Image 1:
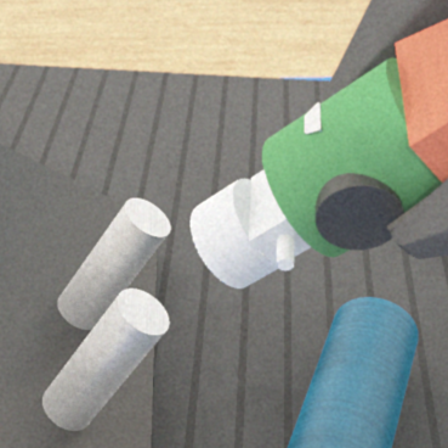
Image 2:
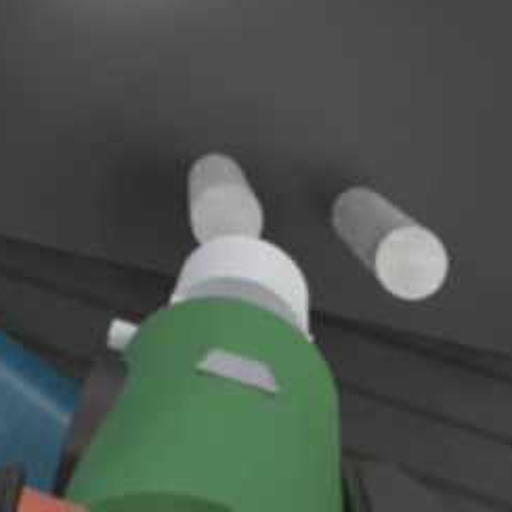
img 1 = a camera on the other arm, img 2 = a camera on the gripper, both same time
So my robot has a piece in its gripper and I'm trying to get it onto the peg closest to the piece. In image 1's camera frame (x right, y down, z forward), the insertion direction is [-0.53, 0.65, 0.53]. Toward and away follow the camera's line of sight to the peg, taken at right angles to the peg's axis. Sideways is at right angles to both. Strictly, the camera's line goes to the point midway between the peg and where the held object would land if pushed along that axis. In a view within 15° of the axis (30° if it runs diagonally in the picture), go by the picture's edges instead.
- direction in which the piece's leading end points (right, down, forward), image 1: [-0.73, 0.43, 0.52]
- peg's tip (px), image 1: [143, 311]
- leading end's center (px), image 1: [221, 246]

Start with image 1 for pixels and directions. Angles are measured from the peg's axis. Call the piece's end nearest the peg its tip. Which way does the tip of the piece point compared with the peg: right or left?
Left

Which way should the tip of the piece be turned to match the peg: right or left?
Right

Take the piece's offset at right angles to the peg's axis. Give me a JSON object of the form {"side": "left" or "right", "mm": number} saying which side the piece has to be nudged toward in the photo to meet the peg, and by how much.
{"side": "left", "mm": 4.4}
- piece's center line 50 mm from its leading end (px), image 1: [423, 125]
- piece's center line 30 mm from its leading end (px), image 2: [216, 442]
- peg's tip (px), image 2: [226, 219]
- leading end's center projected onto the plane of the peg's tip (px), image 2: [230, 252]
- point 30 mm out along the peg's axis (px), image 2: [241, 269]

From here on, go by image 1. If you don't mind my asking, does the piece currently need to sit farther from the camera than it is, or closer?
closer
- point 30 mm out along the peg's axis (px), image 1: [216, 219]
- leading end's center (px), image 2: [242, 295]
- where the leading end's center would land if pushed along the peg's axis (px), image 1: [165, 315]
